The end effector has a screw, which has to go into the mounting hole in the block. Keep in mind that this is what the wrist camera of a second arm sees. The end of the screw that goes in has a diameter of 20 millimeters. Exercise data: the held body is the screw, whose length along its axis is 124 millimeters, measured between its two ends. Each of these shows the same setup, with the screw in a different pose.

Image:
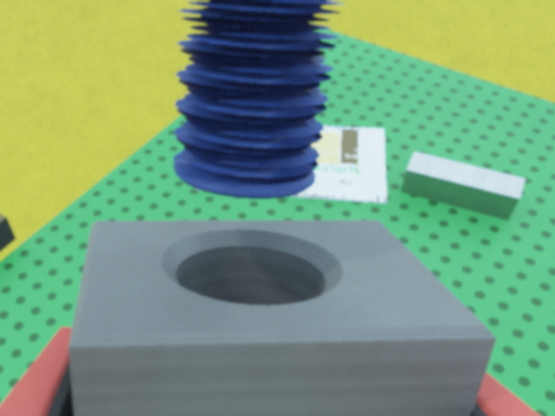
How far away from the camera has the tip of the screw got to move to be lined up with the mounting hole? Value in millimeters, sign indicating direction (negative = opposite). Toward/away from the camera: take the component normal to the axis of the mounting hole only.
-4.0
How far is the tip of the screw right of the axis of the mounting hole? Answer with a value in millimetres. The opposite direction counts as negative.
-1.9
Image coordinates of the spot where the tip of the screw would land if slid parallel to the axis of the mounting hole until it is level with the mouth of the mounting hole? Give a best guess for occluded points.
(238, 250)
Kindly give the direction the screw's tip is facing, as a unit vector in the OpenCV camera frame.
[-0.05, 0.87, 0.49]

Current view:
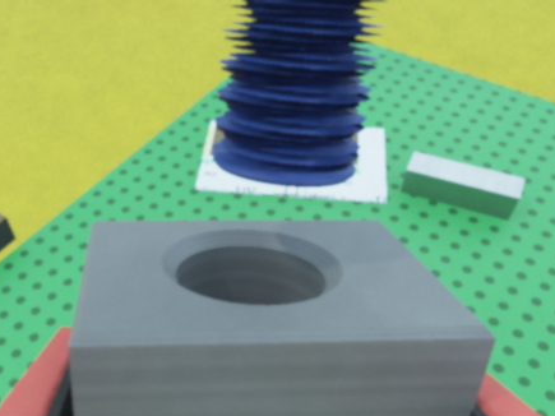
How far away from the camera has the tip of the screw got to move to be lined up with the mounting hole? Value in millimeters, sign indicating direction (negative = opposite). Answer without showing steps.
-4.6
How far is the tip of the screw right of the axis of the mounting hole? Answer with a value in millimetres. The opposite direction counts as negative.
3.1
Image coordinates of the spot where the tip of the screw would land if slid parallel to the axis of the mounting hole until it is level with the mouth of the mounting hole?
(273, 251)
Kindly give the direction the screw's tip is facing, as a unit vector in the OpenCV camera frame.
[-0.07, 0.88, 0.46]

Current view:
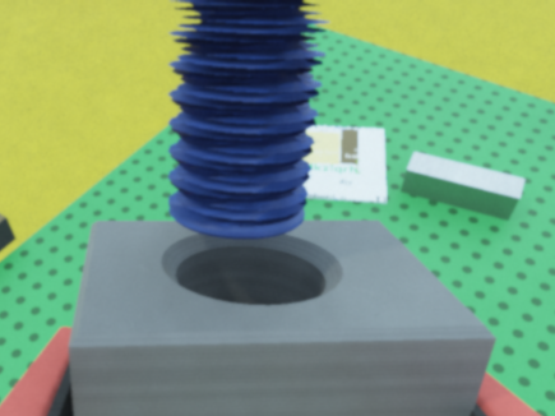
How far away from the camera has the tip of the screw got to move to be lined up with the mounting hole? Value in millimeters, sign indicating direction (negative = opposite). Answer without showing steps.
-4.8
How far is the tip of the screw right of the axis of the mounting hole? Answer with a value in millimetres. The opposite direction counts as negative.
-2.6
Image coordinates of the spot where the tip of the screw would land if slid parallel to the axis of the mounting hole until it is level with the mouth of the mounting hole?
(234, 247)
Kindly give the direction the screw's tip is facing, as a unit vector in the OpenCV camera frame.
[-0.03, 0.88, 0.48]

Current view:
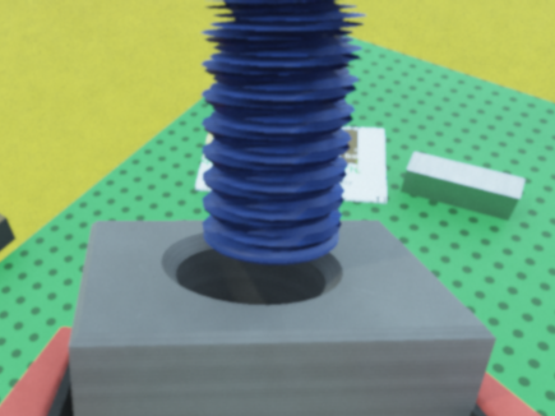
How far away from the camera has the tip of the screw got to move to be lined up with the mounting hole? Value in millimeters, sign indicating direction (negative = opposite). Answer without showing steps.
-4.4
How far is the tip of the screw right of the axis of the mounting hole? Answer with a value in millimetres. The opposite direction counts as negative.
2.3
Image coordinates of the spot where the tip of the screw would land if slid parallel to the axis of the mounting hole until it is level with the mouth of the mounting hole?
(268, 251)
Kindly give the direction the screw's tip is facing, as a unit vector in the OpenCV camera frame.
[0.01, 0.87, 0.49]

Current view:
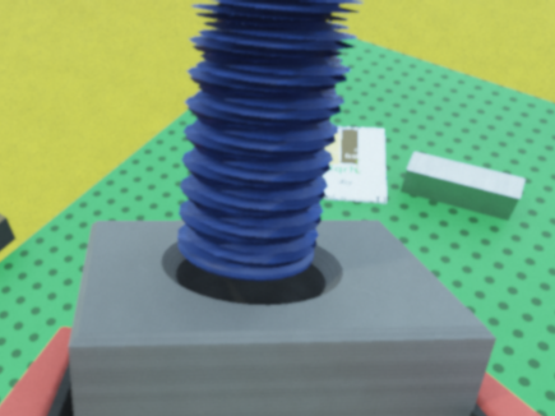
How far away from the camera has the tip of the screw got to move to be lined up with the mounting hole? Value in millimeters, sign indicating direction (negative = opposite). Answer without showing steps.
-2.2
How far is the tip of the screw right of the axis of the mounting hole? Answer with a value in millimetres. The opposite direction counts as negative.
-1.0
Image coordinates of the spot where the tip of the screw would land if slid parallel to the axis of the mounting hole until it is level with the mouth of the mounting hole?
(244, 255)
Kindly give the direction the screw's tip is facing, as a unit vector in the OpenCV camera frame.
[-0.07, 0.86, 0.50]

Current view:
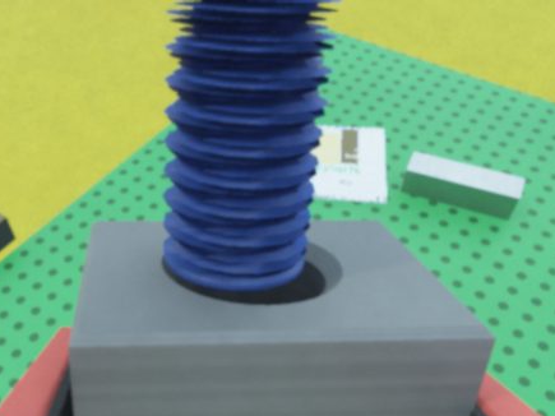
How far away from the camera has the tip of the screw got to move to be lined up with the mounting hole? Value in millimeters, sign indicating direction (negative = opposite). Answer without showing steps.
0.7
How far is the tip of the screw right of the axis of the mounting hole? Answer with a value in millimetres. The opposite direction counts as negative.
-2.5
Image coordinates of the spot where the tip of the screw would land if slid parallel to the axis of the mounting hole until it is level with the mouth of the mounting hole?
(233, 263)
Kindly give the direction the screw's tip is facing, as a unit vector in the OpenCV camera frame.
[-0.04, 0.87, 0.50]
